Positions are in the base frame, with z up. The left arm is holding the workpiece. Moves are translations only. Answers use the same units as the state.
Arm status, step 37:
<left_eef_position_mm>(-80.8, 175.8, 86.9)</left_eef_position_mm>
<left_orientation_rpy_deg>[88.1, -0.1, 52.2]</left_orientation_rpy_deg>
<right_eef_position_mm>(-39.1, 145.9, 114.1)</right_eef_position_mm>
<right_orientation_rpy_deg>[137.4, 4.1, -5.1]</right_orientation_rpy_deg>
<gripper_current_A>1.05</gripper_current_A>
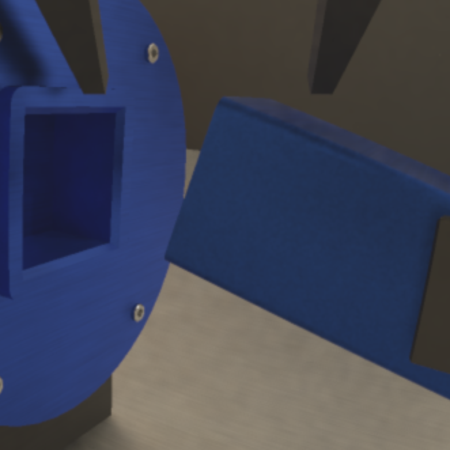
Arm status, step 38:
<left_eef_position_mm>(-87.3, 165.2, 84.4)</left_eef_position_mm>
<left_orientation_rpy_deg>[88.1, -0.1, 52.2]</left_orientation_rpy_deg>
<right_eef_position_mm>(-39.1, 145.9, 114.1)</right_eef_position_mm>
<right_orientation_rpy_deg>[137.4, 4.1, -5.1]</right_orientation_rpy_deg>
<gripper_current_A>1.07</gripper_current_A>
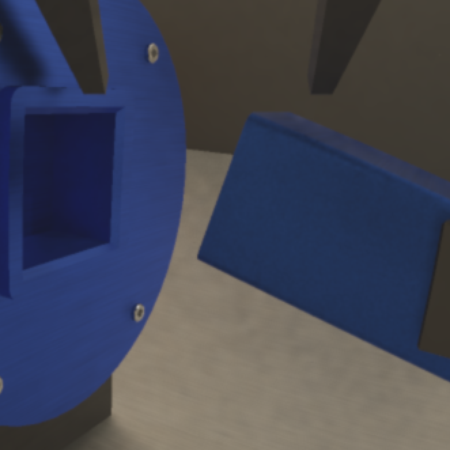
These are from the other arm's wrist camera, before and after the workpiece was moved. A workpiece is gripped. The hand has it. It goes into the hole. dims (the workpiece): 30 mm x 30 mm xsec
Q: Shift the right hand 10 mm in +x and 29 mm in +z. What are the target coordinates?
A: (-29.1, 145.9, 143.1)

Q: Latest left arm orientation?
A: [88.1, -0.1, 52.2]
